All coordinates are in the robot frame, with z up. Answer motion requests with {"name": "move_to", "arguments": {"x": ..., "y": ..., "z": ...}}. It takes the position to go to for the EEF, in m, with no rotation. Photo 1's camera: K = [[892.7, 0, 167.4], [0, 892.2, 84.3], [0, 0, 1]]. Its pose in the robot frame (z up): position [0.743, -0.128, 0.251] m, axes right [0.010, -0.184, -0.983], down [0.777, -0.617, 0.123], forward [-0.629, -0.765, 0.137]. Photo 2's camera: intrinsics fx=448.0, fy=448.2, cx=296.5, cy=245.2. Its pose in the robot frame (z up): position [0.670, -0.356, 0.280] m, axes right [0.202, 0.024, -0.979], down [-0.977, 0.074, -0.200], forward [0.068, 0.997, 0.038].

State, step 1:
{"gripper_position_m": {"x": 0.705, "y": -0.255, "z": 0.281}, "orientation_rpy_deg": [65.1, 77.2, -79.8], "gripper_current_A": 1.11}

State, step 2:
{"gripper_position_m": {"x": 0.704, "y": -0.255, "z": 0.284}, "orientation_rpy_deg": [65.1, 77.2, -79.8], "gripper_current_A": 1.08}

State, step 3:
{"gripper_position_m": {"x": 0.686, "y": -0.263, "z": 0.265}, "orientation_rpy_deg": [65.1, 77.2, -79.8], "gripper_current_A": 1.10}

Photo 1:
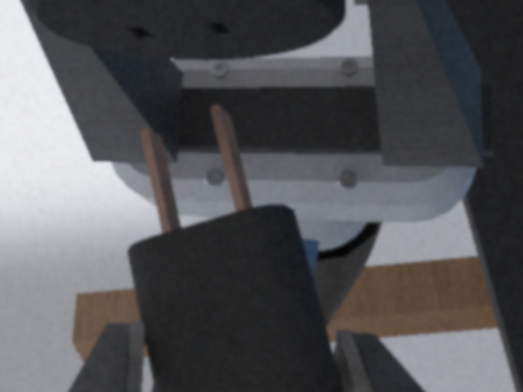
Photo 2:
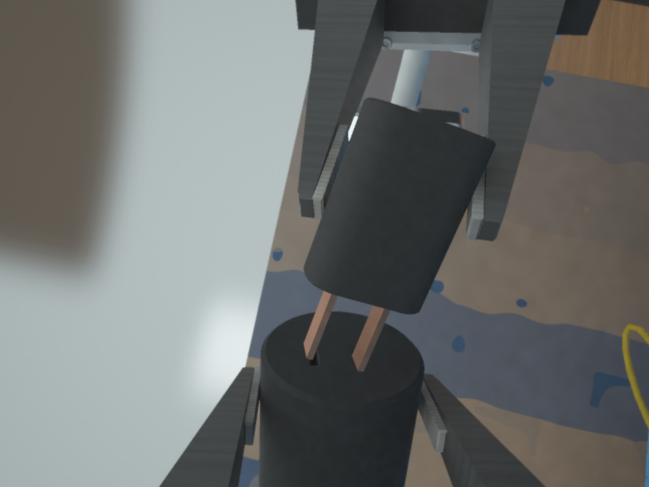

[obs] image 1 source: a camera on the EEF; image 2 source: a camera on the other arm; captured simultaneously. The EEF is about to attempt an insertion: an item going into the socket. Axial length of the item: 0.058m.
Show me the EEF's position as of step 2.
{"x": 0.704, "y": -0.255, "z": 0.284}
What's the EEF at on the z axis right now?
0.265
